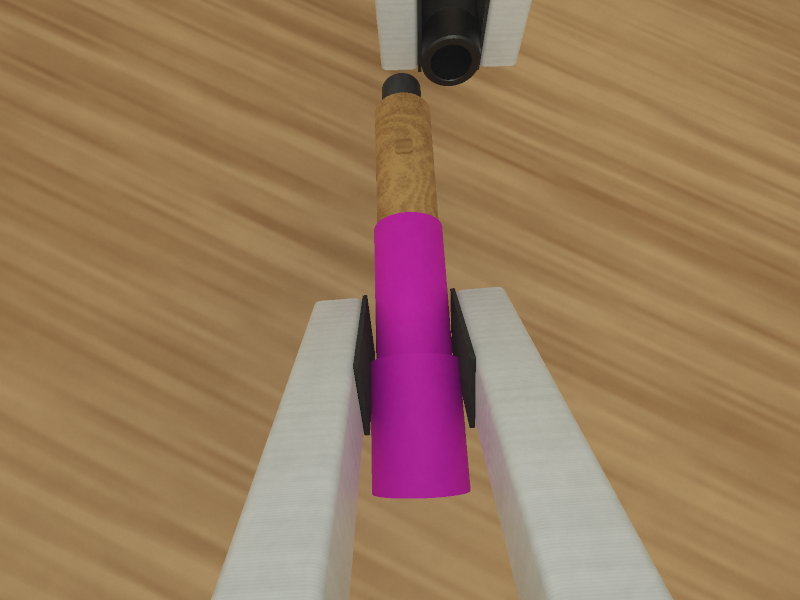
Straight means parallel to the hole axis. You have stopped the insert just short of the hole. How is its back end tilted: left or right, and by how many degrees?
Right, 3°
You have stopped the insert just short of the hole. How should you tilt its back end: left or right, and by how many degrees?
Left, 3°
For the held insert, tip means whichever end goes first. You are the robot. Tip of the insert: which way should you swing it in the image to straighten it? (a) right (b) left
a
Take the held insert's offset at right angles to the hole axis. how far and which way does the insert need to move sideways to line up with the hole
11.7 mm right
